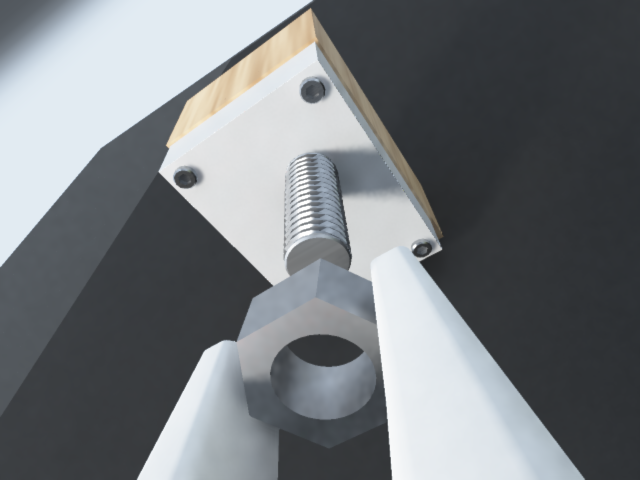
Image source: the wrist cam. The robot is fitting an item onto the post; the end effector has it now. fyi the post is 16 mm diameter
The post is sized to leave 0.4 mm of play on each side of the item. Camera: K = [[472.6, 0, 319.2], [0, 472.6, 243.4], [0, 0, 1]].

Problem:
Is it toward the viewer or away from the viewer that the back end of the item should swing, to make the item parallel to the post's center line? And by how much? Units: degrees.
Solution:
away, 14°

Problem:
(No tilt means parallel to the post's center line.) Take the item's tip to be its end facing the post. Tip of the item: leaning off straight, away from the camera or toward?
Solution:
Away

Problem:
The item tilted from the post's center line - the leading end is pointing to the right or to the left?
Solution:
right

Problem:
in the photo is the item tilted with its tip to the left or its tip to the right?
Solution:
right

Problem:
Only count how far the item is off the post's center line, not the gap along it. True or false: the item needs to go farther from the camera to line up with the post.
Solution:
True
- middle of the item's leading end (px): [326, 329]
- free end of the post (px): [318, 263]
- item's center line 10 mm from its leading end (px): [324, 364]
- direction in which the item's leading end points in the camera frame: [0.06, -0.40, 0.91]
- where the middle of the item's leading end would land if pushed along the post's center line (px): [320, 251]
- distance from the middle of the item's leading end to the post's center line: 3 mm
